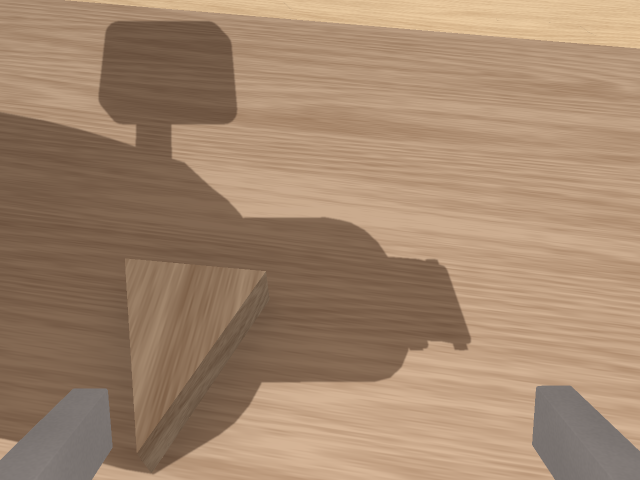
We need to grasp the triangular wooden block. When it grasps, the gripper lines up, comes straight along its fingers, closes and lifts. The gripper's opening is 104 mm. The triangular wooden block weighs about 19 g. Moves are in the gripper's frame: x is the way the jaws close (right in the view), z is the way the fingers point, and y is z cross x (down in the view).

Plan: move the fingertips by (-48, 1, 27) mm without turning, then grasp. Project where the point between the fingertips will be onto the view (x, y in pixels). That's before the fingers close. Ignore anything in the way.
(156, 376)

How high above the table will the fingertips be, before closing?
30 mm

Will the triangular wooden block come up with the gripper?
No

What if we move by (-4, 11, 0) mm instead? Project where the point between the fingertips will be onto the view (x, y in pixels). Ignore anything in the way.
(304, 458)

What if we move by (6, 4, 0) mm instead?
(345, 431)

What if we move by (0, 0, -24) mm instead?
(322, 474)

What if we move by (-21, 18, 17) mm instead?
(246, 447)

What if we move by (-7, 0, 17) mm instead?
(295, 387)

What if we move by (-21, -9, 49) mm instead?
(256, 319)
